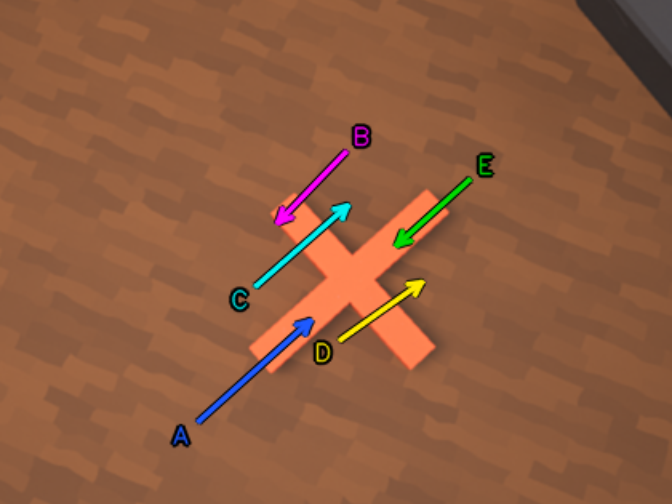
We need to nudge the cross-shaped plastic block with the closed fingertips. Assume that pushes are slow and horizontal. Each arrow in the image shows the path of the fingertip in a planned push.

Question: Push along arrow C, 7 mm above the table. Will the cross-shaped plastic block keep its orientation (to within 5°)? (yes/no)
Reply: no
